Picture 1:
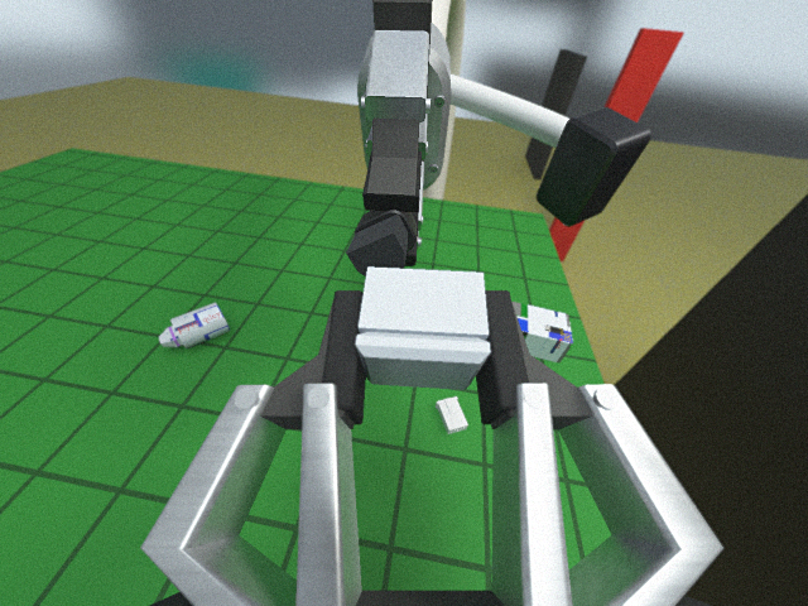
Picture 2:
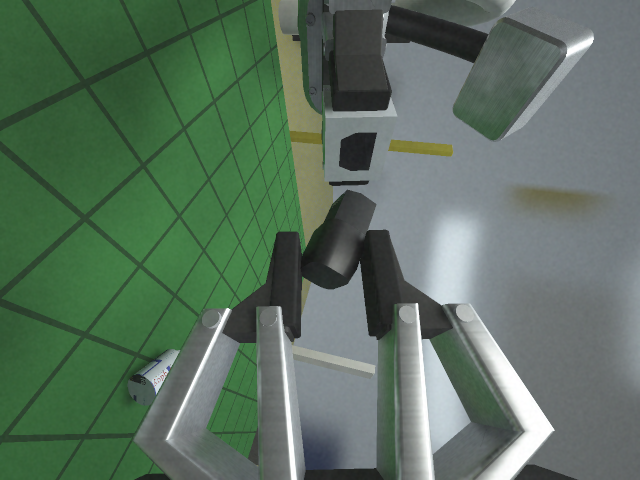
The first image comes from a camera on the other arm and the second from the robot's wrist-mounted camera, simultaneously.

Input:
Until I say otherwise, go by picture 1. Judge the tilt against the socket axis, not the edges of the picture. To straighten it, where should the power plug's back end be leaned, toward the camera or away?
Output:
It should be leaned toward the camera.

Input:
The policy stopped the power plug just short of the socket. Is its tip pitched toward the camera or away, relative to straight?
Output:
Its tip is pitched toward the camera.

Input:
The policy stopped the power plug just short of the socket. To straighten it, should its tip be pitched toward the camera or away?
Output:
Its tip should be pitched away from the camera.

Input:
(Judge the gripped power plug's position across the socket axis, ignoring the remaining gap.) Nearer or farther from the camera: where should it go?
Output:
nearer

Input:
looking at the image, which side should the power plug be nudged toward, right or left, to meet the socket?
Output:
right

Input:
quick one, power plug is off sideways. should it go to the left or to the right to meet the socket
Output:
to the right

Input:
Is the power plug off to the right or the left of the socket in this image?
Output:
The left
